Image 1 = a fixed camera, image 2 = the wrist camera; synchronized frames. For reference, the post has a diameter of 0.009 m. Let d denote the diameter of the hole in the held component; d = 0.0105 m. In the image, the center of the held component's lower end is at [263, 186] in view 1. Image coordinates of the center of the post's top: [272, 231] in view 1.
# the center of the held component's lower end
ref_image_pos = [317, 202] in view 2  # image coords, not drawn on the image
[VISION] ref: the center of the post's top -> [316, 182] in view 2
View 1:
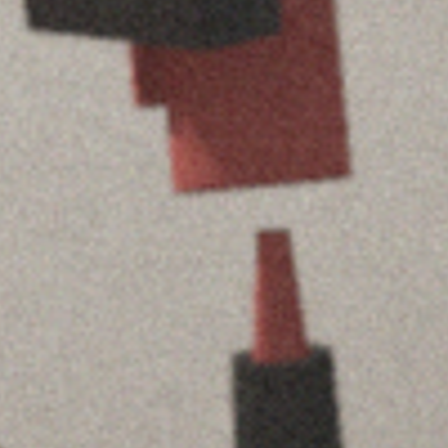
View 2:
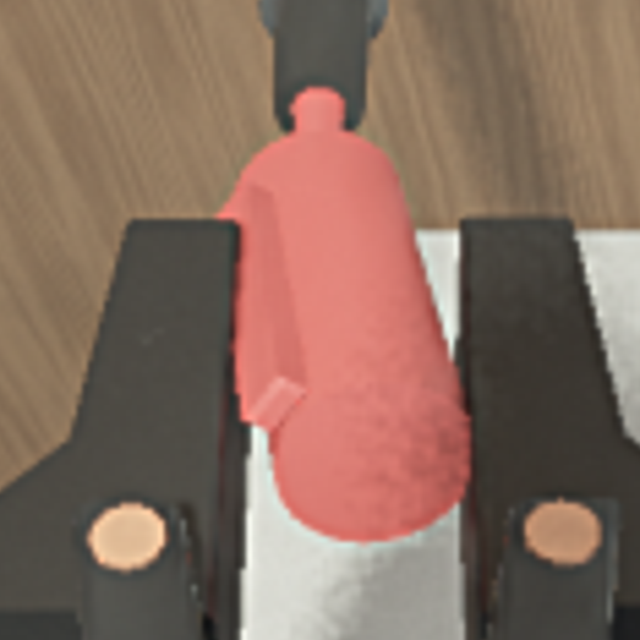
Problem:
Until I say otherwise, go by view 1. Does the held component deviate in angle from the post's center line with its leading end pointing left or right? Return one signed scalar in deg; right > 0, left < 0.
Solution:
1

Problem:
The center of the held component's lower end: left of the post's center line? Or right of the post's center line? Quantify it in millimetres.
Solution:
0.5 mm left

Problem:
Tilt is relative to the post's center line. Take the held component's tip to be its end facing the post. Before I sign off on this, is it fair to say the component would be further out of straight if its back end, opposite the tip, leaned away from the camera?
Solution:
Yes

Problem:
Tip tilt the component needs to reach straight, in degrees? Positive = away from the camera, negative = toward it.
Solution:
+13°

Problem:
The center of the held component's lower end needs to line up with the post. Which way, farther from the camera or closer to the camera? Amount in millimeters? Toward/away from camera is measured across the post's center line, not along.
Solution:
0.7 mm closer
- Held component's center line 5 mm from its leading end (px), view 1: [257, 122]
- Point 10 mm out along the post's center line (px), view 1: [263, 104]
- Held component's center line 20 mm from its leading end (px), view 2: [348, 344]
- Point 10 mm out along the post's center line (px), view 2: [313, 265]
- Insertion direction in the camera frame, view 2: [-0.06, -0.75, 0.66]
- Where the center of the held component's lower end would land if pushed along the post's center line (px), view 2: [318, 175]
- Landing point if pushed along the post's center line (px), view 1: [266, 229]

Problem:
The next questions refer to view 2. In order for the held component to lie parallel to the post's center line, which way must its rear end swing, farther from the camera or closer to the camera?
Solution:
Farther
